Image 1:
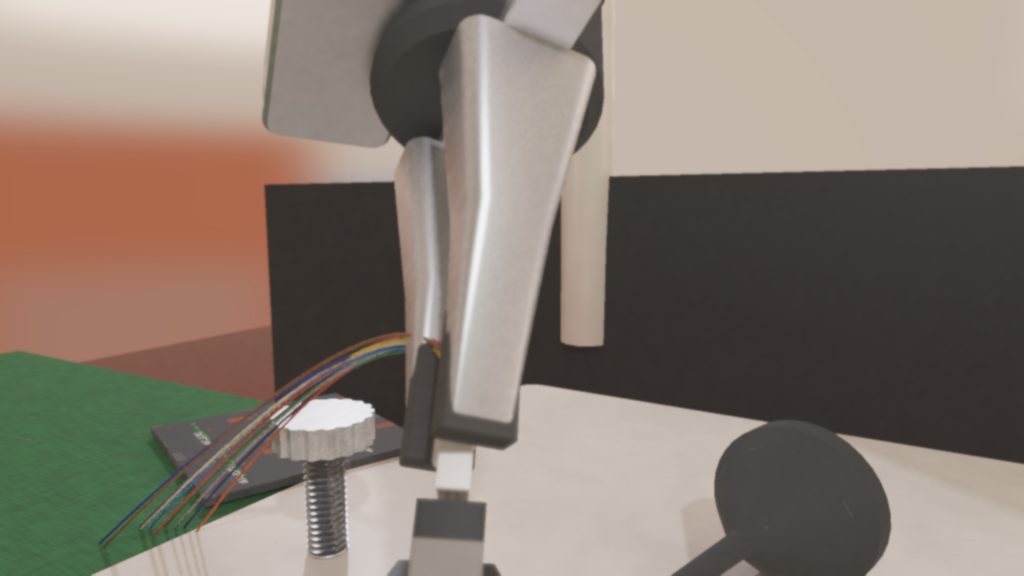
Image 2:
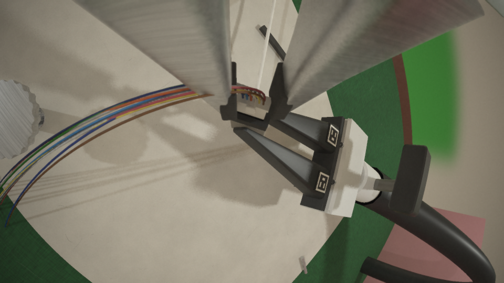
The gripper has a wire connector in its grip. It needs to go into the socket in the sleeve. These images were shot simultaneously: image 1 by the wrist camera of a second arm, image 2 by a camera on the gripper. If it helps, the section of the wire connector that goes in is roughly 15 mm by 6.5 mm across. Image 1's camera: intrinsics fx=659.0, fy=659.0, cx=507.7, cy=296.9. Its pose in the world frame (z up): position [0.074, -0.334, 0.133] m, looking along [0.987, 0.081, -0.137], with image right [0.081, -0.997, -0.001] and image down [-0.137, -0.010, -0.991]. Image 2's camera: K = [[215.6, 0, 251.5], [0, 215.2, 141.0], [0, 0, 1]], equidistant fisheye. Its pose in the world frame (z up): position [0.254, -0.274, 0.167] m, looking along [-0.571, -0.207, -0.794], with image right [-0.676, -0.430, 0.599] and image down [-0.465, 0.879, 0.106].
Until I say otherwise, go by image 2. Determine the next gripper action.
It's lined up and straight, so push it straight in.

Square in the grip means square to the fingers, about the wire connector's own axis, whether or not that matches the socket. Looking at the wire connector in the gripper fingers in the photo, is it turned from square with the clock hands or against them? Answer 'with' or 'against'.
with

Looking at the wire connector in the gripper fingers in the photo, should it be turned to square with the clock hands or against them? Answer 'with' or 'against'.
against
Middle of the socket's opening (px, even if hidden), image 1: [452, 512]
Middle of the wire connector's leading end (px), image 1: [452, 498]
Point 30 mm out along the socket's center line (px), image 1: [464, 372]
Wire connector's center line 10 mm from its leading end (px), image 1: [457, 449]
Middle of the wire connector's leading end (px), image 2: [251, 109]
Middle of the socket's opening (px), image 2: [251, 111]
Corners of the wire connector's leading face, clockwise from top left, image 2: [240, 100], [267, 108], [263, 119], [236, 110]
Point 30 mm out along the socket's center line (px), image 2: [255, 87]
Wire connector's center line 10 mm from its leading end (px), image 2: [253, 102]
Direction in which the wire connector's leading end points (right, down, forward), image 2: [-0.06, 0.20, 0.98]
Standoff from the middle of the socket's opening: 2.7 mm
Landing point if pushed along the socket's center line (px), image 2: [251, 111]
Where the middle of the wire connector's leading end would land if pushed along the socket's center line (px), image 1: [451, 512]
